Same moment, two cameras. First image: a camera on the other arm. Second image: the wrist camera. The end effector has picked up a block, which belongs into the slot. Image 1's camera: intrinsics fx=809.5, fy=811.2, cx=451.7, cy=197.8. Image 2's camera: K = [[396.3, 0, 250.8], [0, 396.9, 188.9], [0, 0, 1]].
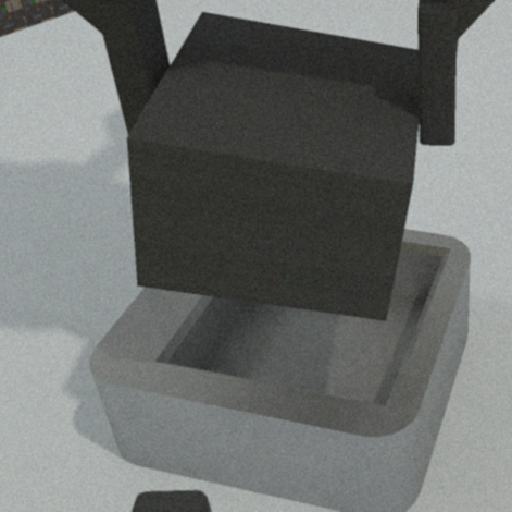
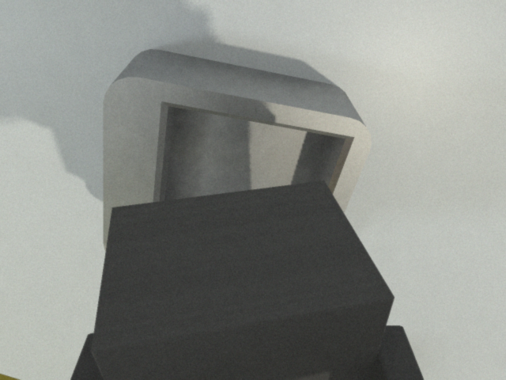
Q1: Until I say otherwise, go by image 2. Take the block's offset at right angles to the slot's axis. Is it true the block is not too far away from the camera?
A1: No
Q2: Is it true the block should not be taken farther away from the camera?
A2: Yes
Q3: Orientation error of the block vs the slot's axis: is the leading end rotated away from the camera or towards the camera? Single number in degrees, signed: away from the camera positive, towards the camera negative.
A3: -2
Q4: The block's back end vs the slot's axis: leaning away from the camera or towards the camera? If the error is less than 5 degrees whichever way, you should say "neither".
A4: neither
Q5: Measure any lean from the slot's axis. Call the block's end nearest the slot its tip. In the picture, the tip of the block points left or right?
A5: left
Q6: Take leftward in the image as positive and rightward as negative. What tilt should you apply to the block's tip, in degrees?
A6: -10°
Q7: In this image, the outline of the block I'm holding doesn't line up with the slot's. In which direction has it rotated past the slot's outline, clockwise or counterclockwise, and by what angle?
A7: Counterclockwise, 13°.
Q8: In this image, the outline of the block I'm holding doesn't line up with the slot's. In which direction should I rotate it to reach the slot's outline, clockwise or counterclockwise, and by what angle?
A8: Clockwise, 13°.
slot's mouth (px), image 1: (315,300)
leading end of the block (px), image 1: (285,225)
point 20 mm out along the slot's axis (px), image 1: (309,245)
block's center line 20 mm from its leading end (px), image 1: (290,163)
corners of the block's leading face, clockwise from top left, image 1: (202,145), (401,177), (386,322), (137,287)
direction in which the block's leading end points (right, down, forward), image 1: [-0.19, 0.77, 0.61]
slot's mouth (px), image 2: (242,199)
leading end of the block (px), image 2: (227,266)
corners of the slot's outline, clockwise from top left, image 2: (167,108), (346,141), (299,268), (154,248)
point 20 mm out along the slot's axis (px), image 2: (241,234)
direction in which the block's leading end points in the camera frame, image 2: [-0.19, -0.57, 0.80]
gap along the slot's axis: 29.8 mm
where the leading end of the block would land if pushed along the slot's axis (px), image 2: (230,209)
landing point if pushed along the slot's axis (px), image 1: (297,310)
